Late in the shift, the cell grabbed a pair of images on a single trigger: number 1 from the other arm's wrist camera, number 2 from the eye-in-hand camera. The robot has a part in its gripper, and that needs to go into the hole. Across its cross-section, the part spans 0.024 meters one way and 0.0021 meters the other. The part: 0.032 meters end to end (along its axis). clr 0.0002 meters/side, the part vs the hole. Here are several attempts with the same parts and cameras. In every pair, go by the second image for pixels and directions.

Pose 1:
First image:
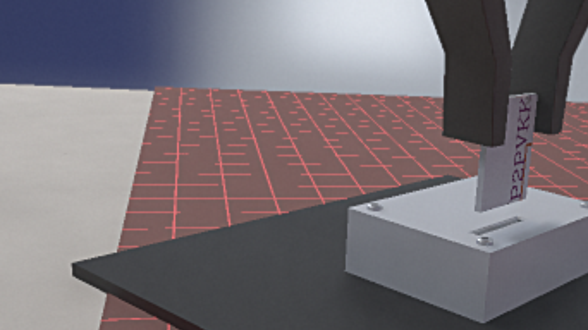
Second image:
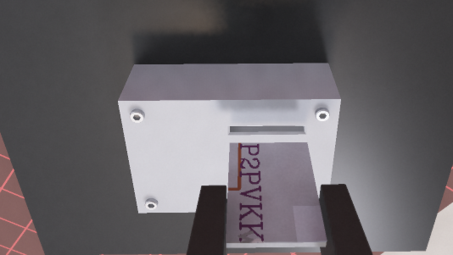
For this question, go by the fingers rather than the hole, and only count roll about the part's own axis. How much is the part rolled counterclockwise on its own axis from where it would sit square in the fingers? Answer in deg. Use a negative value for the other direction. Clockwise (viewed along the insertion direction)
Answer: 0
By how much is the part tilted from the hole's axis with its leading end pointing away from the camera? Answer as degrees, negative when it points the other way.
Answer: 0
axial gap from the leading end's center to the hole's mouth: 6.3 mm

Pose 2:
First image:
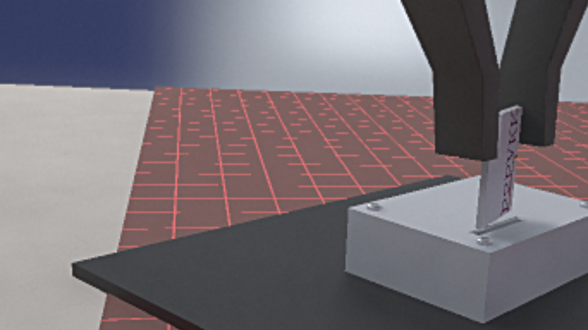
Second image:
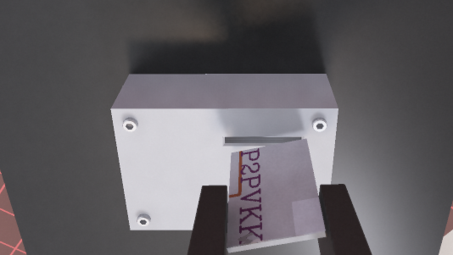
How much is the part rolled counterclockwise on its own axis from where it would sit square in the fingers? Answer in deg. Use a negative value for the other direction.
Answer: 13
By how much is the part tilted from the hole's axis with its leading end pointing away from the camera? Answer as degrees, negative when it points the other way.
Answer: 0
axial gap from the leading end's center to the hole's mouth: 2.1 mm

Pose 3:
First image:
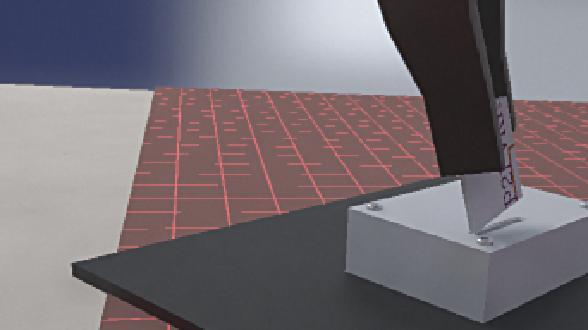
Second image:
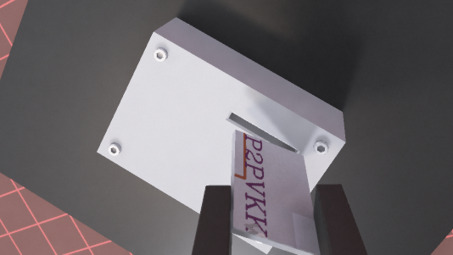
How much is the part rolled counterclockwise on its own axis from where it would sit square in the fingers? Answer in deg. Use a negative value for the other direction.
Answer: -28
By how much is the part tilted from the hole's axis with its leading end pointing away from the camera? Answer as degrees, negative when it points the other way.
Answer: -11
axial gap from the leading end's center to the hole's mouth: 4.0 mm

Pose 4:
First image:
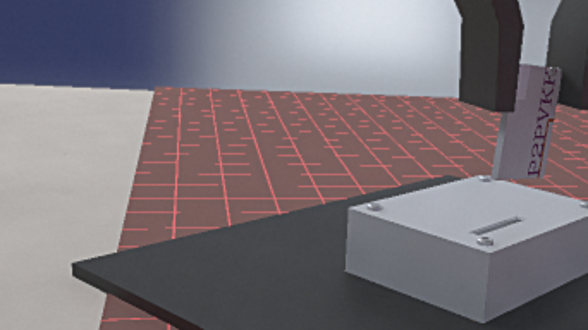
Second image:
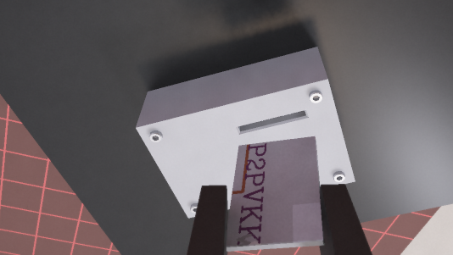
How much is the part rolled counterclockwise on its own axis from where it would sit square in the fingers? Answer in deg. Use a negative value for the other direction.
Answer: 15
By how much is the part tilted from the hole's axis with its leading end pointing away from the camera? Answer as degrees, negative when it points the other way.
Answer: -1
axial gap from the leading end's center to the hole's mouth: 15.9 mm
